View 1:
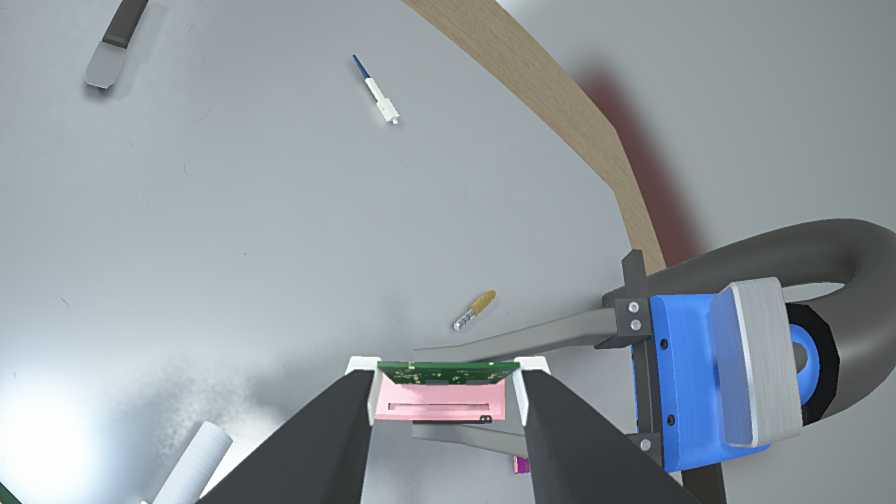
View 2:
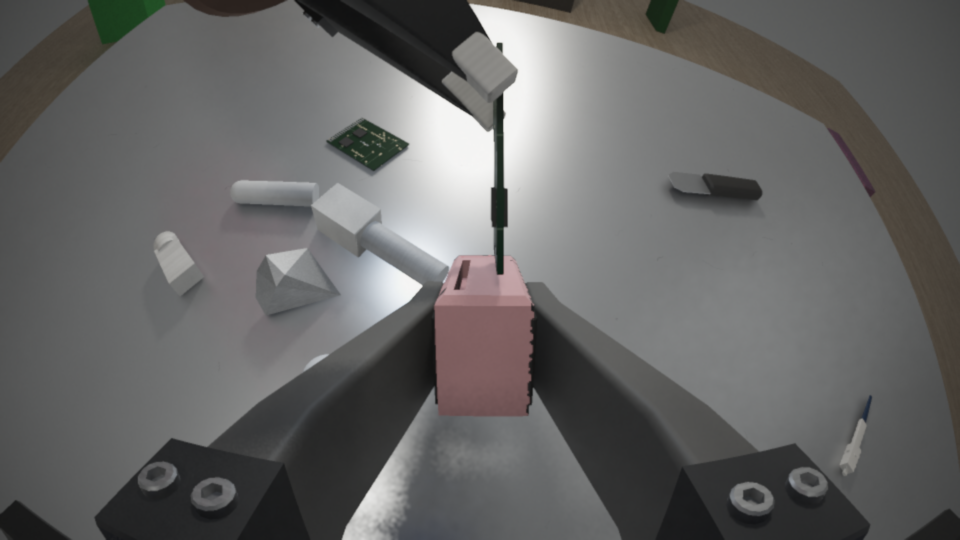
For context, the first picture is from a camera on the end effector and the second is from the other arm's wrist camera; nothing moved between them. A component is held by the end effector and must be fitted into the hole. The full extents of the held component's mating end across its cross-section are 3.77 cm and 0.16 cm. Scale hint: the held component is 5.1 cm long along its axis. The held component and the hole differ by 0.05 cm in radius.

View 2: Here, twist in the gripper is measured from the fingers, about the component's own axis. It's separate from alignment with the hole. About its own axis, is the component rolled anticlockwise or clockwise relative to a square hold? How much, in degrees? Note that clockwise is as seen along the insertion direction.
0°
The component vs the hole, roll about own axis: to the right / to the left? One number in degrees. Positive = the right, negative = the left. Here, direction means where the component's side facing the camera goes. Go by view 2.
0
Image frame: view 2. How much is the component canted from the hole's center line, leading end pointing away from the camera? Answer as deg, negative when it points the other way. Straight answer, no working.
1
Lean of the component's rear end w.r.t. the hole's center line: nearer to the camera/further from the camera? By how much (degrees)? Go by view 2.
1° nearer
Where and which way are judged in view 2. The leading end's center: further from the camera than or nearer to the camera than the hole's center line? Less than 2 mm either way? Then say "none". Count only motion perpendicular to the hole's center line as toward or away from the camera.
Nearer
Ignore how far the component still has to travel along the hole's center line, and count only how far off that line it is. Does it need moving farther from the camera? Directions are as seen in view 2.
Yes.
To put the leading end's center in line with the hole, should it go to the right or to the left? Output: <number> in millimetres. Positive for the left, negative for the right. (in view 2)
9.1
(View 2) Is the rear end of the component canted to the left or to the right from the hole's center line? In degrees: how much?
0°
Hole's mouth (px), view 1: (438, 407)
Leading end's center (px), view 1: (445, 382)
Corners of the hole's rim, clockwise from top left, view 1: (388, 403), (489, 403), (489, 410), (387, 409)
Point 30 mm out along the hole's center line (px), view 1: (436, 403)
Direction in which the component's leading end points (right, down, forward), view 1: [-0.02, 0.38, 0.92]
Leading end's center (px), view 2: (497, 258)
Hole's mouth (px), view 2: (463, 272)
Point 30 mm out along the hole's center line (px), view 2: (463, 161)
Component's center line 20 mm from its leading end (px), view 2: (497, 182)
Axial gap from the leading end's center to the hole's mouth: 4.3 mm
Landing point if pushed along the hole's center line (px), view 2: (497, 274)
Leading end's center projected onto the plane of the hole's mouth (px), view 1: (445, 384)
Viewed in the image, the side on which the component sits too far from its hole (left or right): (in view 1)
Right
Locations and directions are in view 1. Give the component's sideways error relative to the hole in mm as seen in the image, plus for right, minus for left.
+2.6 mm
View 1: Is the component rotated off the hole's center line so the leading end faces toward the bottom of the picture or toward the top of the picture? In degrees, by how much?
0°
